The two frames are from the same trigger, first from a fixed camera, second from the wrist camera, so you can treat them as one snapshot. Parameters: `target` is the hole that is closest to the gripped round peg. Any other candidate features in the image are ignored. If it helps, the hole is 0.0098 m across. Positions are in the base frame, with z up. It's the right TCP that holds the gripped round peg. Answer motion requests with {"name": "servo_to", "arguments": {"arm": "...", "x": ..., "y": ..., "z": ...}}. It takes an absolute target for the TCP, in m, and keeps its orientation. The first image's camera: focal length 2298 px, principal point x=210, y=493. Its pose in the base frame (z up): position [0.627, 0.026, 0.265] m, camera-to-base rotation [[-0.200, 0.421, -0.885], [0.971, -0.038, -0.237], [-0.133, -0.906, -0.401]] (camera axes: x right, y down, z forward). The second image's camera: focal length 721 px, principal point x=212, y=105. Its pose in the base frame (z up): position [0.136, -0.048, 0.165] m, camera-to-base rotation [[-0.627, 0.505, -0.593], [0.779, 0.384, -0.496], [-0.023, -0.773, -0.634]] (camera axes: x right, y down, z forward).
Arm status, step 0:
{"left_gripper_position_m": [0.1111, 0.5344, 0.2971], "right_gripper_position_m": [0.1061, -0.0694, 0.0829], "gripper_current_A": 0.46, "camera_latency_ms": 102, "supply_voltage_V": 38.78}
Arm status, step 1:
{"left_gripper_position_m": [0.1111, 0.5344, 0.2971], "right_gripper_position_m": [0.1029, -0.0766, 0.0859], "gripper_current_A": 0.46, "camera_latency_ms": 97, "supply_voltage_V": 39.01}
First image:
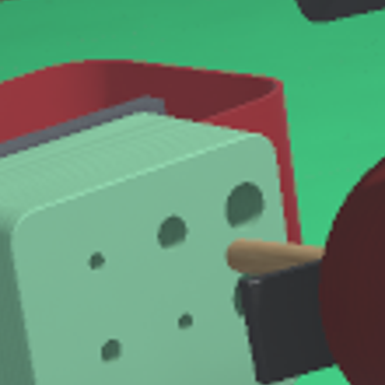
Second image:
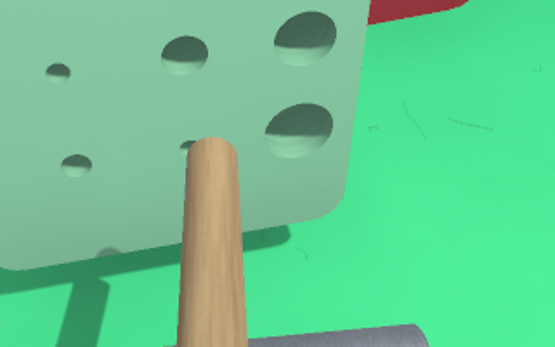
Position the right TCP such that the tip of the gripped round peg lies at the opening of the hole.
{"name": "servo_to", "arguments": {"arm": "right", "x": 0.0834, "y": -0.0994, "z": 0.0869}}
